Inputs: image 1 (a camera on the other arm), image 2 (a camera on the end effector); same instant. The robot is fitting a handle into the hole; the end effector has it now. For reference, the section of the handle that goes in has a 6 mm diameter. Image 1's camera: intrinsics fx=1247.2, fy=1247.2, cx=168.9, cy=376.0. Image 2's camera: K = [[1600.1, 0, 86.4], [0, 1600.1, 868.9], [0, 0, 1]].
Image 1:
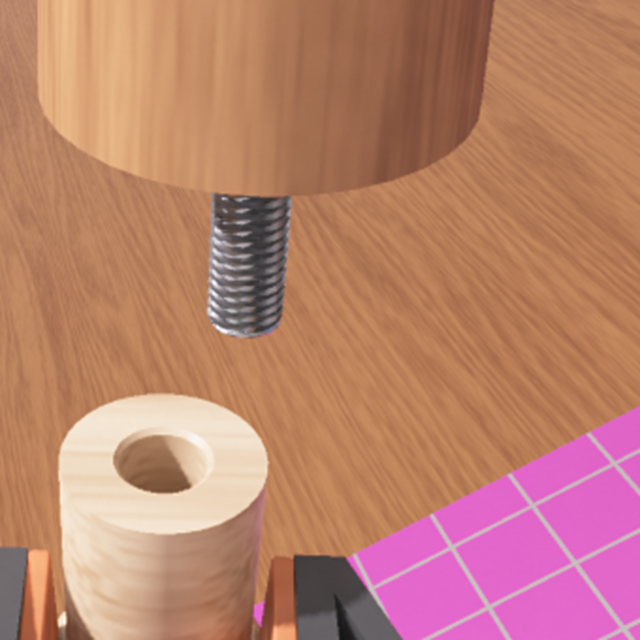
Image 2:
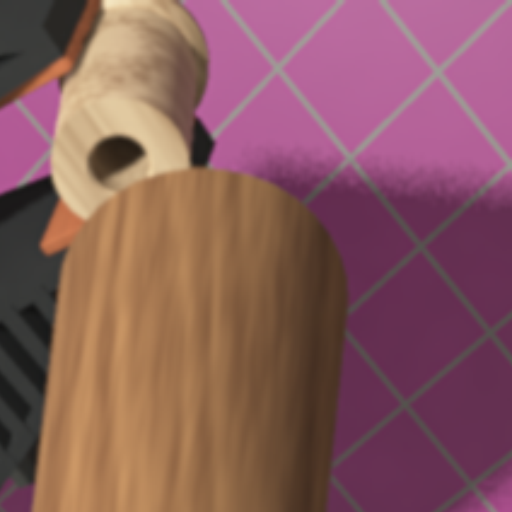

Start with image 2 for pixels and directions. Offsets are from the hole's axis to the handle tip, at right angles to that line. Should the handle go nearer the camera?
No
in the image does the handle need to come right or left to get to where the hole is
left
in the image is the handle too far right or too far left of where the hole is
too far right
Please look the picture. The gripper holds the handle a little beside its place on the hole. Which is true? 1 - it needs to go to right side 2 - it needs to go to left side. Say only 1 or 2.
2
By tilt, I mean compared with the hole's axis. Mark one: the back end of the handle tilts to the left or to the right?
left
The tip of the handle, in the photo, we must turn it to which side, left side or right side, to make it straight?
left
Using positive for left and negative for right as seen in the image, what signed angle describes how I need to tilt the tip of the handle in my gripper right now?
2°
